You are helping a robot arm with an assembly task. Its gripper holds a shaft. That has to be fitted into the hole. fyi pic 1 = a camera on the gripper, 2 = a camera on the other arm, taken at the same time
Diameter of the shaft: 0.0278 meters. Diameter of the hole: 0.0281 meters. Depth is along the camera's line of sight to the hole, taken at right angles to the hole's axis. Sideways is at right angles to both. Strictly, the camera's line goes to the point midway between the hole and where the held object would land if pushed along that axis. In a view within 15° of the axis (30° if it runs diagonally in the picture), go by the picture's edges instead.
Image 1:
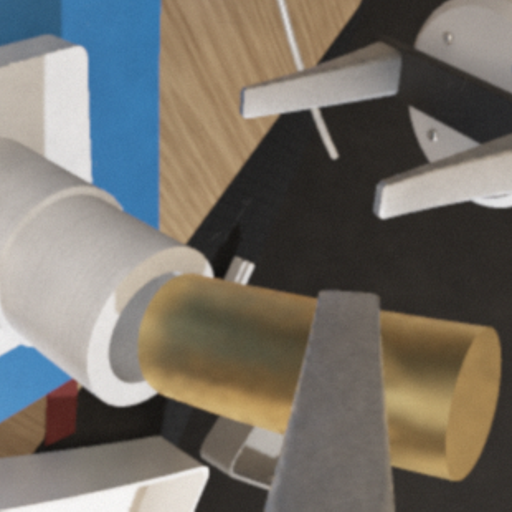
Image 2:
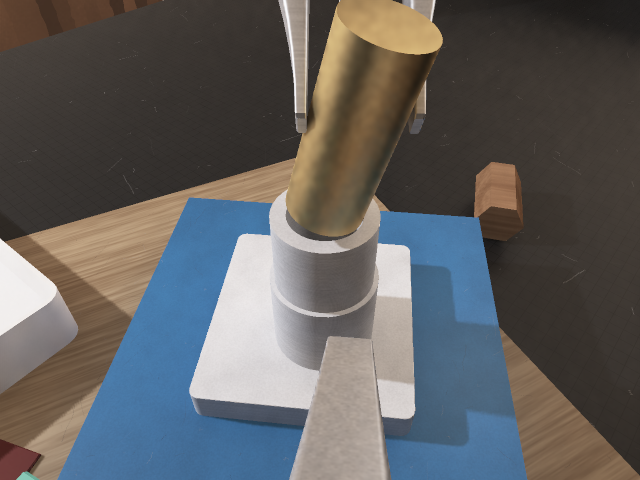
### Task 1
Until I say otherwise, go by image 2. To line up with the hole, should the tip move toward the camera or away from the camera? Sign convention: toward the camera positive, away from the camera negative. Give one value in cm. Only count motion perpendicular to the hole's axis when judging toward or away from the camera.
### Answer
-0.25
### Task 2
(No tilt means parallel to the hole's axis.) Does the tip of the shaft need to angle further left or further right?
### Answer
Further right
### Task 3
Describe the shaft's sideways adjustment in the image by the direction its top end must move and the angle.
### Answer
Left, 13.7°
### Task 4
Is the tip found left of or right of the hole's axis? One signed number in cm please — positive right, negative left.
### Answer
0.01
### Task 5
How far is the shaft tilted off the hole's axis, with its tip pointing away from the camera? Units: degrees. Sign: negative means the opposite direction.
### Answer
5.1
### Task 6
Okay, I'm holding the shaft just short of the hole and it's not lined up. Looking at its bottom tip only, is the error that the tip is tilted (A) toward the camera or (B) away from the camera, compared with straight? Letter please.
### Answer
B
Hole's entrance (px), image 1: [155, 329]
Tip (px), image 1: [182, 335]
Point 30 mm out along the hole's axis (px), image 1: [263, 393]
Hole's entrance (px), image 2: [324, 213]
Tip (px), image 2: [325, 205]
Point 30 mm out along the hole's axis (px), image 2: [325, 141]
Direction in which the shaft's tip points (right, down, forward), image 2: [-0.24, 0.64, 0.73]
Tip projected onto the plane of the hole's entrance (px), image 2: [324, 218]
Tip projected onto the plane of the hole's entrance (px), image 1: [162, 323]
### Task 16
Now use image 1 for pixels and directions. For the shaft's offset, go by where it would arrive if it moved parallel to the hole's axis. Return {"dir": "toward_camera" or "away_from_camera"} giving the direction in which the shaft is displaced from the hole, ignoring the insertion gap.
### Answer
{"dir": "away_from_camera"}
